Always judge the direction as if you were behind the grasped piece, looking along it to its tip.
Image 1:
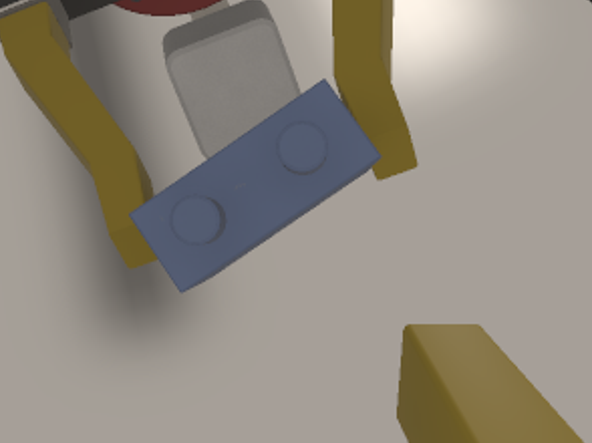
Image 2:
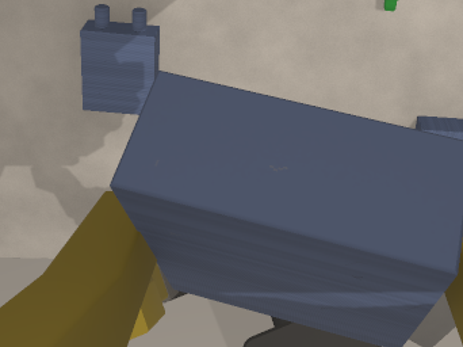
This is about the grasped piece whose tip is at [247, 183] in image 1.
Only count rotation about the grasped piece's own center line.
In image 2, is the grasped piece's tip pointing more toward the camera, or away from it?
away
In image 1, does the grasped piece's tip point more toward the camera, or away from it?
toward
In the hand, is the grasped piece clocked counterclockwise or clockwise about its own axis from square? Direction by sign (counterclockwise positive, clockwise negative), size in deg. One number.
-15
